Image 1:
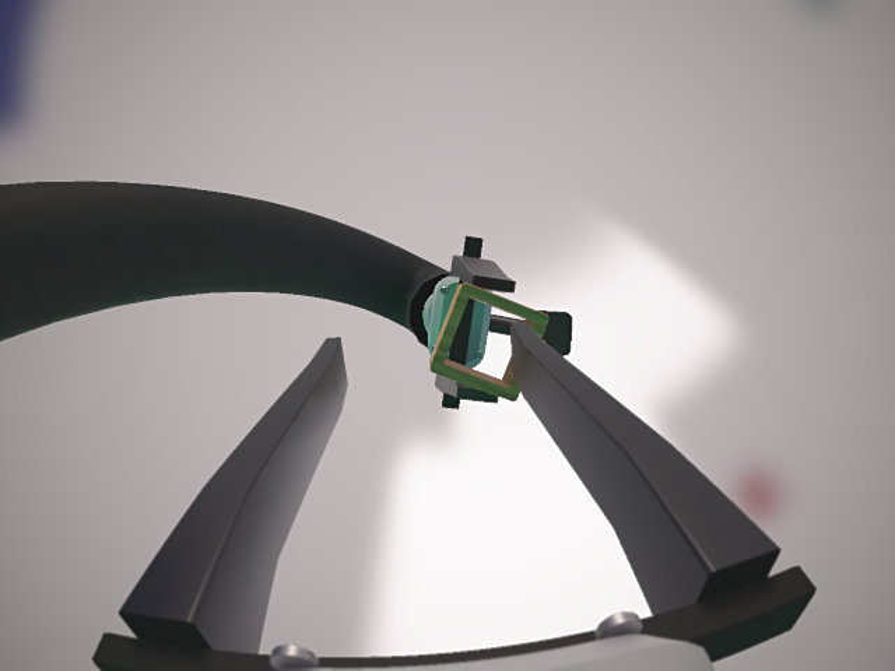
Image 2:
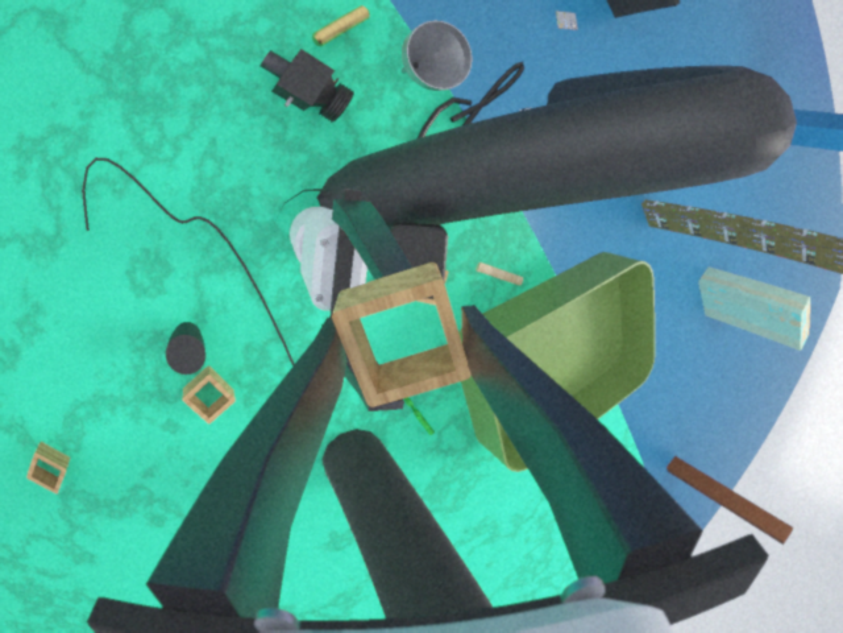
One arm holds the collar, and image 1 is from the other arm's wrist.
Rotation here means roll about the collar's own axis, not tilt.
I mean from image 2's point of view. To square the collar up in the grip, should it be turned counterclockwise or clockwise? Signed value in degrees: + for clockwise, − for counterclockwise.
13.1

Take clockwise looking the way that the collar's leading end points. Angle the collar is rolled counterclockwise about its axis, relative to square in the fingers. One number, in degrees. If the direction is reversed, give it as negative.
13.1

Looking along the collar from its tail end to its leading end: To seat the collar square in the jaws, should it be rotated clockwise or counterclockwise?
Clockwise

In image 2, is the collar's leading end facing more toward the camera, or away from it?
Away

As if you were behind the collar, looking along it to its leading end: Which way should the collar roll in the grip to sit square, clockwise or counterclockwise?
Clockwise

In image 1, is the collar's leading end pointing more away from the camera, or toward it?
Toward
